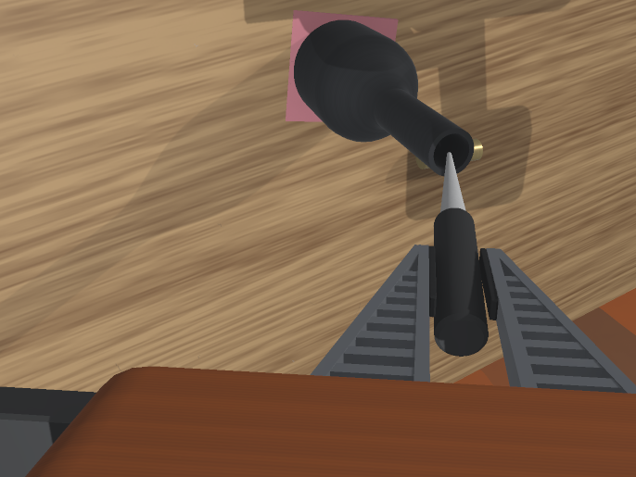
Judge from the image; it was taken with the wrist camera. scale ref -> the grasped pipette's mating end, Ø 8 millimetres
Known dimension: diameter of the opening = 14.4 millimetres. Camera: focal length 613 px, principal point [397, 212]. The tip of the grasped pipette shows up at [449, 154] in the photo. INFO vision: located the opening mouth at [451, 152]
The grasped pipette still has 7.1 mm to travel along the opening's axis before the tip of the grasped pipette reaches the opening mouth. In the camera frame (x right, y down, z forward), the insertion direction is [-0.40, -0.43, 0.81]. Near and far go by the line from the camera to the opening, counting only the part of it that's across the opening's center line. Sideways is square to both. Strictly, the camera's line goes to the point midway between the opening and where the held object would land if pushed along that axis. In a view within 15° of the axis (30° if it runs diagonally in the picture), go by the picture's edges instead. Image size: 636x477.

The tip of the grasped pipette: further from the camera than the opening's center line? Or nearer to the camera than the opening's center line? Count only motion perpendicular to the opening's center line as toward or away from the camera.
Nearer

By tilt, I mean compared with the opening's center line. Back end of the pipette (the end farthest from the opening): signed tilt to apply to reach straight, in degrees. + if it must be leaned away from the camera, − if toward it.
22°

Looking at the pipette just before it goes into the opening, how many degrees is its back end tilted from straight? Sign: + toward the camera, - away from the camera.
+22°

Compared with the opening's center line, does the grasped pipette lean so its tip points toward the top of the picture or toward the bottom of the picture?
Up

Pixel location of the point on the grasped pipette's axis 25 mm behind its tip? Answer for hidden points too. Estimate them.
[451, 184]

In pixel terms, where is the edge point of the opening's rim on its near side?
[438, 142]

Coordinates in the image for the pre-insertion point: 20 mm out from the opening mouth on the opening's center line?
[480, 174]

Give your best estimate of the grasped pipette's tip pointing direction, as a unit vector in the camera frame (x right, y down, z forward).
[0.05, -0.45, 0.89]

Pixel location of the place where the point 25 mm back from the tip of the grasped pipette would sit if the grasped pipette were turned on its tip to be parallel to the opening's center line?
[487, 183]

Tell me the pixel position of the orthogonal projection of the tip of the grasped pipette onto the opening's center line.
[461, 160]

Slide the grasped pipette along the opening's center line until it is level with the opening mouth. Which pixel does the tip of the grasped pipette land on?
[439, 147]

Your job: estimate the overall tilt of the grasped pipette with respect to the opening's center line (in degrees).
27 degrees
